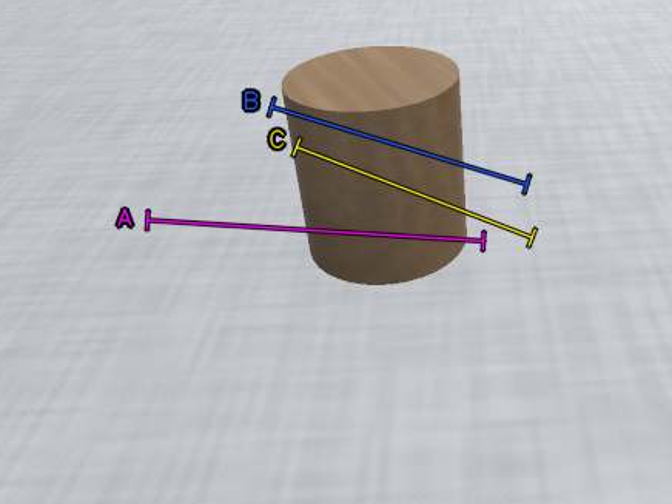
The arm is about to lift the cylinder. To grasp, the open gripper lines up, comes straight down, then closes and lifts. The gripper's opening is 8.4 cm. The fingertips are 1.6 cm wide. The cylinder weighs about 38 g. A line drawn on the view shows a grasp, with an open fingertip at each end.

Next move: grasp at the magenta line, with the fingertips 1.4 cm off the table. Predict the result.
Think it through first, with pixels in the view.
Open fingertips: (147, 220) and (483, 241)
Way in: clear.
The fingers overlap it by 3.2 cm from their tips.
They only catch its edge, so the first finger pushes it aside.
Answer: A finger catches its edge, and pushes it aside.
